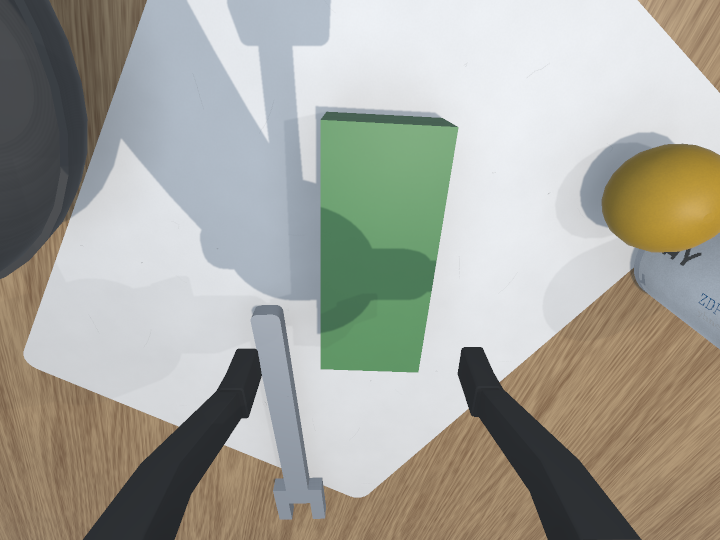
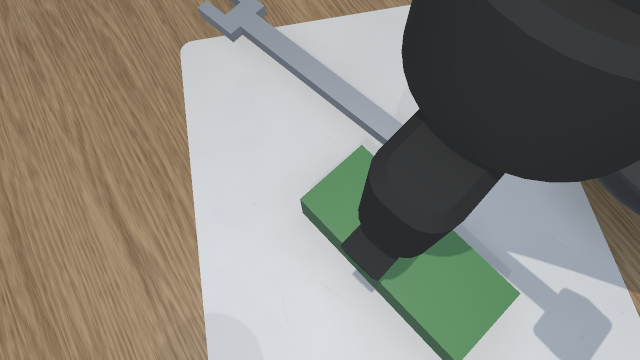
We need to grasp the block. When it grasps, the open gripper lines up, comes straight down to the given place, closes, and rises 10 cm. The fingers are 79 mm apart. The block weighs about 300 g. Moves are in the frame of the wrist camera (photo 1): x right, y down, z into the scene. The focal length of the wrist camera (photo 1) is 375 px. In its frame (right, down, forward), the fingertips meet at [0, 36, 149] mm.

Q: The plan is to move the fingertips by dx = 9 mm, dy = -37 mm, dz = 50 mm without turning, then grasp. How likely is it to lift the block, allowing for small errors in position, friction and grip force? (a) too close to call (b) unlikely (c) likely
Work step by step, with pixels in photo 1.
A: Open fingertips: [302, 269] and [451, 268]
Their height above the table: 39 mm
Way in: clear.
Between the pads: nothing. They close 2 mm short of it.
Answer: b

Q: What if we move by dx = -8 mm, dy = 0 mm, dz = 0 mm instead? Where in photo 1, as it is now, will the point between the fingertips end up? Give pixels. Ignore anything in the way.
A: [340, 361]

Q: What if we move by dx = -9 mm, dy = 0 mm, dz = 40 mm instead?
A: [341, 342]

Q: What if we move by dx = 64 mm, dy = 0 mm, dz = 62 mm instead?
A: [472, 334]

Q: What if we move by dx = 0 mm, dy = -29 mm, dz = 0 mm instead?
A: [359, 288]

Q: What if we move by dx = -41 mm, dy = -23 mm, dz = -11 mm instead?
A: [247, 305]

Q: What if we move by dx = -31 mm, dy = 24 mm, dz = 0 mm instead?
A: [282, 423]

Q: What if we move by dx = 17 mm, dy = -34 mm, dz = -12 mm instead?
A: [406, 276]

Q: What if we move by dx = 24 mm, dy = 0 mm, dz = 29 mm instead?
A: [411, 346]
